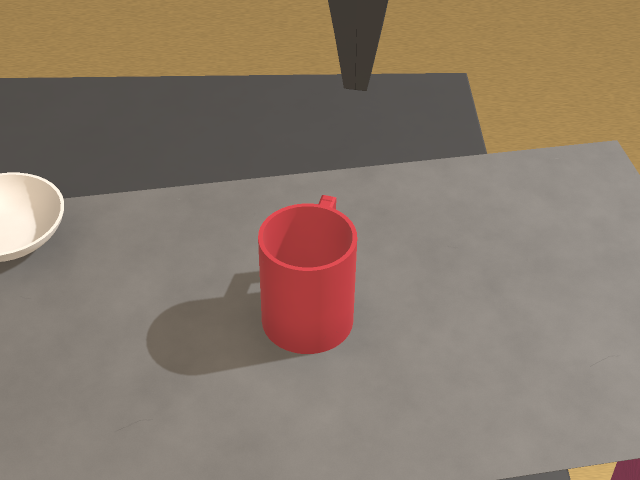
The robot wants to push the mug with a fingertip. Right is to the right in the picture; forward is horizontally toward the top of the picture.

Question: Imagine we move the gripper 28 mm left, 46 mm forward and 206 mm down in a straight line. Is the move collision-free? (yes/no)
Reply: yes
